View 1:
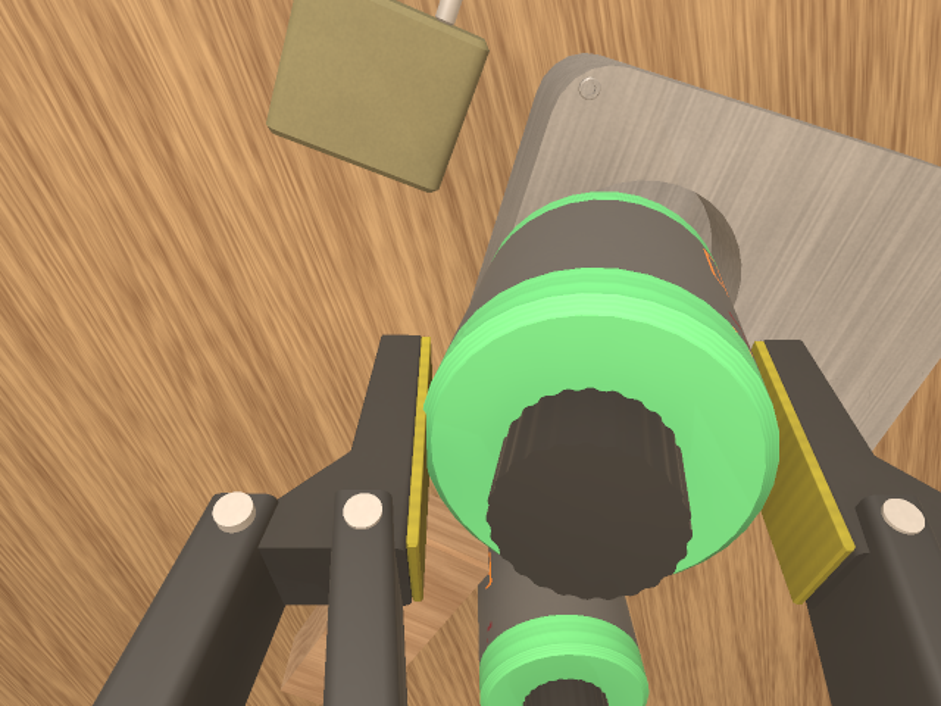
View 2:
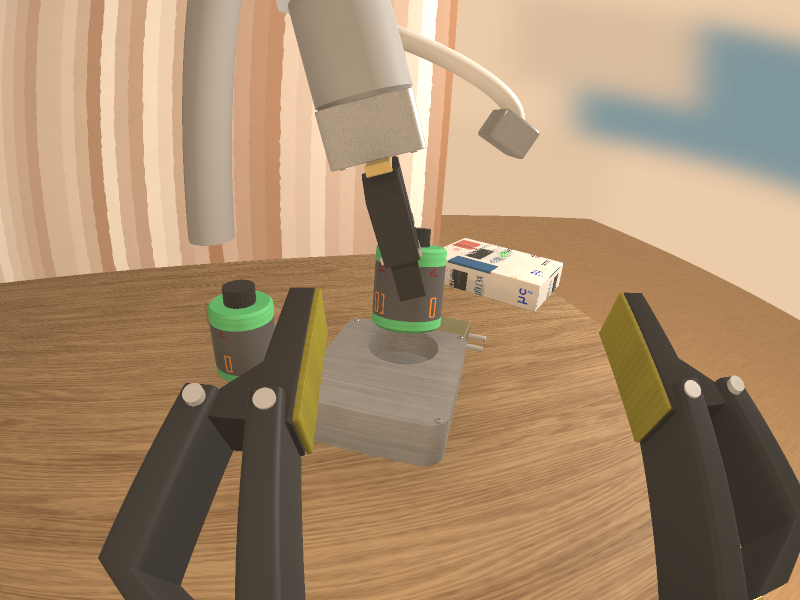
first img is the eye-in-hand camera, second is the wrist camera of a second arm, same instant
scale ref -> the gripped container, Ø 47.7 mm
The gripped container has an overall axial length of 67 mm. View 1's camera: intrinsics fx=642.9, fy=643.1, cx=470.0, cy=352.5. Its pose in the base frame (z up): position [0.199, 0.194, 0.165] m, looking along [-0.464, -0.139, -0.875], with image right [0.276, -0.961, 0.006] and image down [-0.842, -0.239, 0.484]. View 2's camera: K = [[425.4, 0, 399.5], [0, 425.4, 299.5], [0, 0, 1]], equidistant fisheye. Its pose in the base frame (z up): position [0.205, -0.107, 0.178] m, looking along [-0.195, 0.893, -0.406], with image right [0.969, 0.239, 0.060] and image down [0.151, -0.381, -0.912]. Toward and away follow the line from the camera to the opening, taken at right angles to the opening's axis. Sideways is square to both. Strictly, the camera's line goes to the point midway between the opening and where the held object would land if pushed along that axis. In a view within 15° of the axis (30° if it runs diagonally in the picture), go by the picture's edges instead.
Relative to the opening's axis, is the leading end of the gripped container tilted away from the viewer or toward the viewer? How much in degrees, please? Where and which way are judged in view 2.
11.7° toward

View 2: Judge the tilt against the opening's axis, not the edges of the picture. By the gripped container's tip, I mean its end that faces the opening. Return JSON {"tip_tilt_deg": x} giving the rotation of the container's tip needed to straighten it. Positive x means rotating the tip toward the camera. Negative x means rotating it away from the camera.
{"tip_tilt_deg": -11.7}

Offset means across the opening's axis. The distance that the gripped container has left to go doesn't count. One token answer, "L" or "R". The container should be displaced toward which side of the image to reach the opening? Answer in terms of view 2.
L

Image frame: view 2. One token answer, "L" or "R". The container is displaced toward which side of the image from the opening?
R

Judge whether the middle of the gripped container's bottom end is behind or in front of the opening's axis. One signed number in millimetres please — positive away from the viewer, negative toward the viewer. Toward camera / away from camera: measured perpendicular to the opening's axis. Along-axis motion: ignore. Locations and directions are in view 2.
9.6
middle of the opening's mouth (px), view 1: (631, 289)
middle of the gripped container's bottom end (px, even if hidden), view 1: (598, 304)
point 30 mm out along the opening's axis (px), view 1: (667, 354)
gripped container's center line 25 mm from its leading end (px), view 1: (595, 360)
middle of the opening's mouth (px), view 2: (403, 345)
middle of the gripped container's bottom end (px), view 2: (406, 324)
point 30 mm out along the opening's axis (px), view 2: (406, 305)
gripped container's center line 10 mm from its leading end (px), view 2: (407, 310)
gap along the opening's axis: 11.5 mm
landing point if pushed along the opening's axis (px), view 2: (404, 338)
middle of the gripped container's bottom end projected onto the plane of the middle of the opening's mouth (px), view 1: (589, 282)

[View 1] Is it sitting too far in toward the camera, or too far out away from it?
Too far in toward the camera

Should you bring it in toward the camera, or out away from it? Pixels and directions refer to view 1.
Out away from it
